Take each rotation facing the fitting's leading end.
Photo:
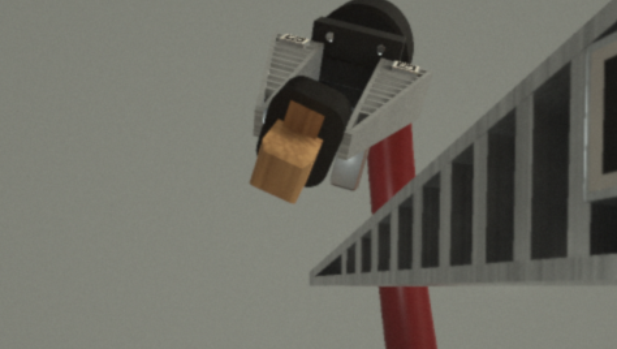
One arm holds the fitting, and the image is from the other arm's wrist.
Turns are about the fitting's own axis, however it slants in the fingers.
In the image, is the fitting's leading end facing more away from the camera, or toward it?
Toward
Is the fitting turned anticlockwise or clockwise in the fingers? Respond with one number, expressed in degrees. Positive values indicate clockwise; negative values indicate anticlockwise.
12.1
